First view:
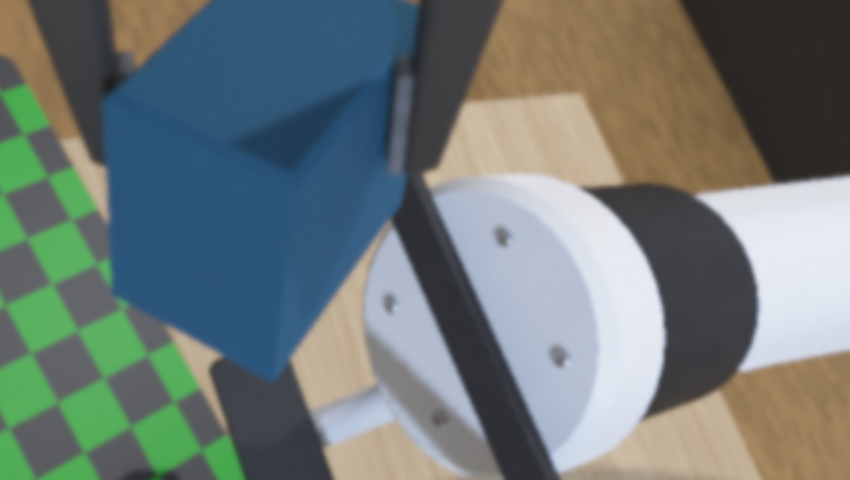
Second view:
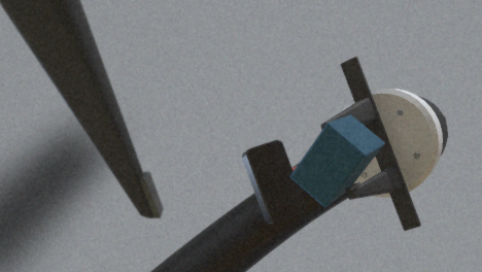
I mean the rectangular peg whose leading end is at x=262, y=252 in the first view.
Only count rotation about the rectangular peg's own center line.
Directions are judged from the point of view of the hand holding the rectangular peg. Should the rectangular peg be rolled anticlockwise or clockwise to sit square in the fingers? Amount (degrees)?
29 degrees anticlockwise
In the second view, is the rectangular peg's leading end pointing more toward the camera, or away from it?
Toward
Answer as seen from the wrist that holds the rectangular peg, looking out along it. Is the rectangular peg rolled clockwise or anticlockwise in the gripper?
Clockwise
